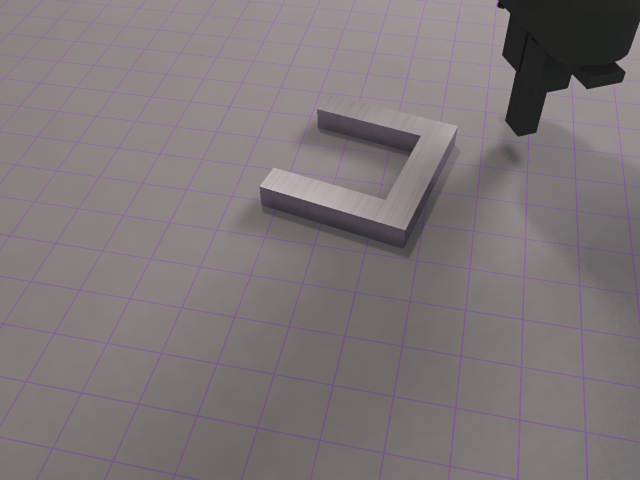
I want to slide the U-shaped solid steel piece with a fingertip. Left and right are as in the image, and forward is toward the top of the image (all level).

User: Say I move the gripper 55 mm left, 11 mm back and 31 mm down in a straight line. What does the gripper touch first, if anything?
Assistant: The table
